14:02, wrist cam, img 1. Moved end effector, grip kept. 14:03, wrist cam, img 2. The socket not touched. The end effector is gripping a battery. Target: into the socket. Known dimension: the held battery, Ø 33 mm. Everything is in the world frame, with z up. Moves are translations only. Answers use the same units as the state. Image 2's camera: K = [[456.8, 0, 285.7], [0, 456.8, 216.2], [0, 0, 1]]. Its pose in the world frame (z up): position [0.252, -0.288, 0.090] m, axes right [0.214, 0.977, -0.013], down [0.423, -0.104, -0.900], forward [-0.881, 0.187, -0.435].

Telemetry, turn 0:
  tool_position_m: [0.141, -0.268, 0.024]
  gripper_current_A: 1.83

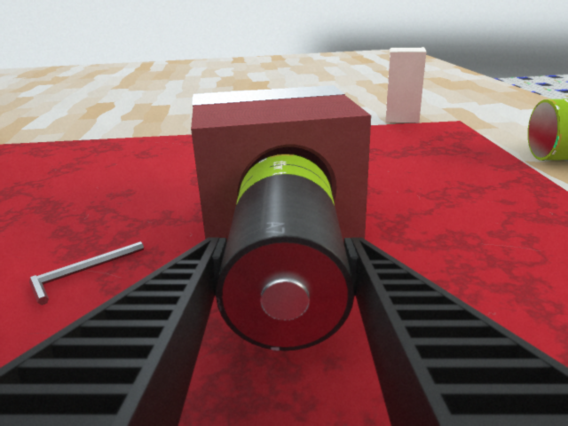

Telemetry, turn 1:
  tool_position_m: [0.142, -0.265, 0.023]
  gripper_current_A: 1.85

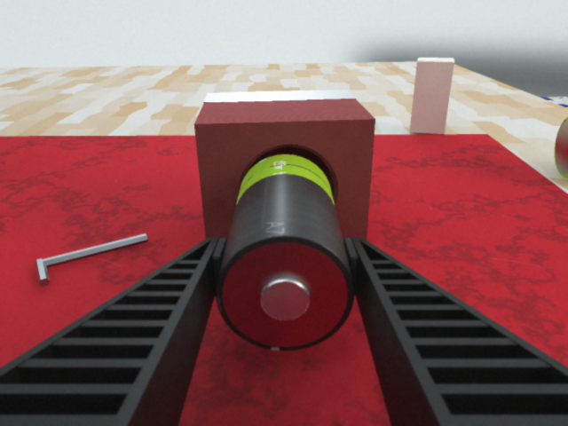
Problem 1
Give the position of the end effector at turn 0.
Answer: [0.141, -0.268, 0.024]

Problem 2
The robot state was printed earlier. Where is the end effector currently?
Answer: [0.142, -0.265, 0.023]

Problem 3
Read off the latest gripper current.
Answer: 1.85 A

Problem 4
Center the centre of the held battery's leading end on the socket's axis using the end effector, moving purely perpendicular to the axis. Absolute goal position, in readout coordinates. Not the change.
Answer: [0.142, -0.264, 0.024]
